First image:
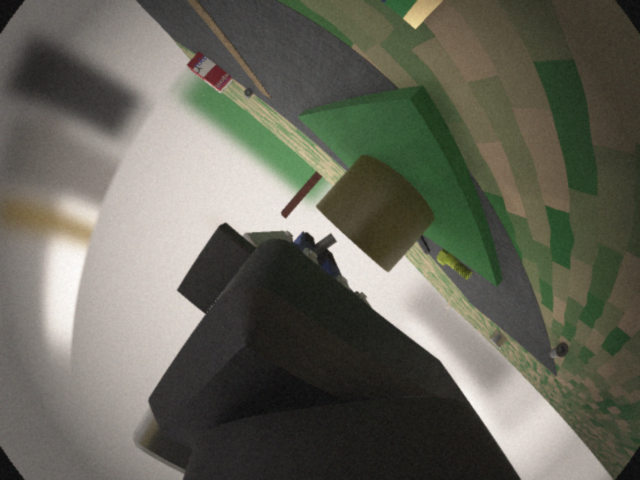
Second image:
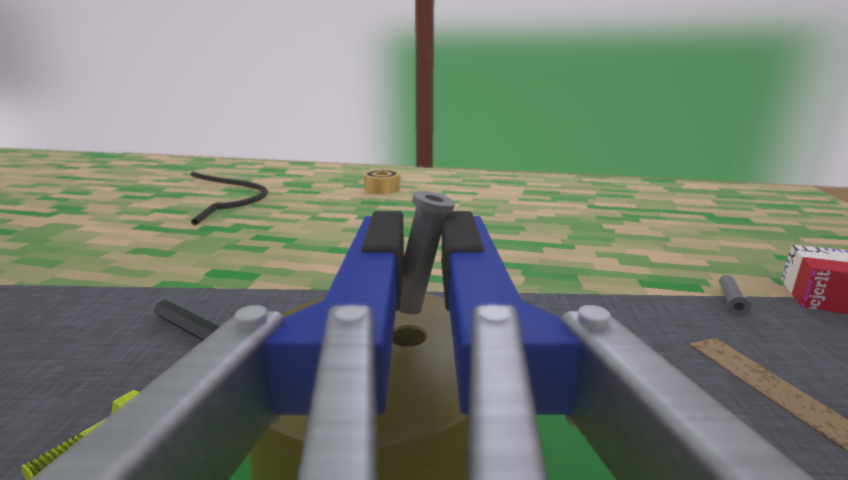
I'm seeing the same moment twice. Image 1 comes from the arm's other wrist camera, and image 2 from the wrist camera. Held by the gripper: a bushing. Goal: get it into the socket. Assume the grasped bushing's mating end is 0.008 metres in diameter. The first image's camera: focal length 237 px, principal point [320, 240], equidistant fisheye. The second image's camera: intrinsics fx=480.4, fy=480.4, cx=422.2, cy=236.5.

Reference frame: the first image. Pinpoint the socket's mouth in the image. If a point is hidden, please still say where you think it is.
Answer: [341, 229]
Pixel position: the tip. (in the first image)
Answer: [334, 237]
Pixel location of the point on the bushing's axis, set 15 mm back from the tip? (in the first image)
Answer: [317, 249]
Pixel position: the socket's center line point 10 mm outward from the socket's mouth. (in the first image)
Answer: [332, 239]
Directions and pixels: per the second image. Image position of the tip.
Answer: [407, 306]
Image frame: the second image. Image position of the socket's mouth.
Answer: [408, 335]
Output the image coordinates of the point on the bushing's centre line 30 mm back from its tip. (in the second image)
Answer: [432, 204]
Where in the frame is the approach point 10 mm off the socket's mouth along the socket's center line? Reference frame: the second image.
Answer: [407, 303]
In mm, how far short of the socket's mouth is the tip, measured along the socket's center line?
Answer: 8.0 mm
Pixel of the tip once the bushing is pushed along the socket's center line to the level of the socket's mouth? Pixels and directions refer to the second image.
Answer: [407, 331]
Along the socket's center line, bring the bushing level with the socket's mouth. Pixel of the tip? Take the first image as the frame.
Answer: [341, 229]
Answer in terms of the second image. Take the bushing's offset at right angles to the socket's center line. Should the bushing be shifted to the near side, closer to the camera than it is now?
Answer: Yes
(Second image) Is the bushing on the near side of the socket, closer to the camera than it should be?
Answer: No
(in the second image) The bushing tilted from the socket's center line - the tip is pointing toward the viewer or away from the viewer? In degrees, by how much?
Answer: 0°
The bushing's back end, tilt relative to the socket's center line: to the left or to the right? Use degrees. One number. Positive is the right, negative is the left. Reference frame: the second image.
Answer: 13
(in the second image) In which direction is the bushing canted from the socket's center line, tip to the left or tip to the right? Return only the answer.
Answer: Left
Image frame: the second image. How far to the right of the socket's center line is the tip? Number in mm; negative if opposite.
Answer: -0.1
